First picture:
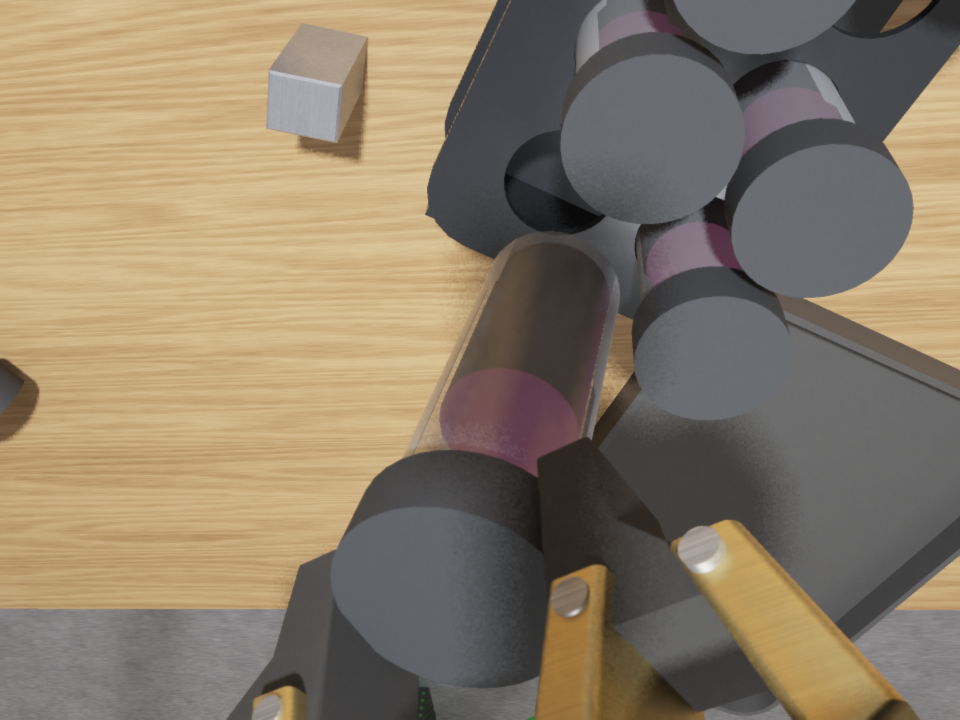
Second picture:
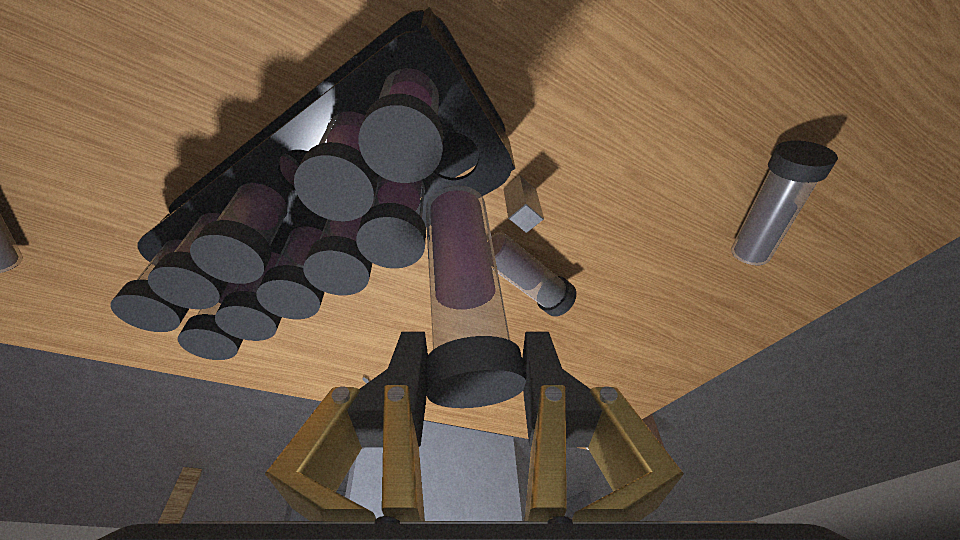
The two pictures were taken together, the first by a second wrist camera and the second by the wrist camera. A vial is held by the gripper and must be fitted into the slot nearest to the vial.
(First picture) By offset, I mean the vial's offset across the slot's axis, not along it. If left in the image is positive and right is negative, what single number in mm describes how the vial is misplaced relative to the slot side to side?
+1.0 mm
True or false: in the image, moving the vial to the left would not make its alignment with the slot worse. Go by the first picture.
False
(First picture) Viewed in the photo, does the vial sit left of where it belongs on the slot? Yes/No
Yes
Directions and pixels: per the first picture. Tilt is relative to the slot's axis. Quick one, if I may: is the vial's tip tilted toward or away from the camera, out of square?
Away
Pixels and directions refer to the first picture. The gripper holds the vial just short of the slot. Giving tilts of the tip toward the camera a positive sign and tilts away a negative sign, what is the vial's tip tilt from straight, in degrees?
-5°
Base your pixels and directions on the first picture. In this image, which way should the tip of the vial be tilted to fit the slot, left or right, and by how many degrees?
Left, 8 degrees
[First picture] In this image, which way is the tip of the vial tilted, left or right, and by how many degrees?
Right, 8 degrees
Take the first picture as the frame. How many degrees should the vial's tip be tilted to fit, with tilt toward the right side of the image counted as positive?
-8°
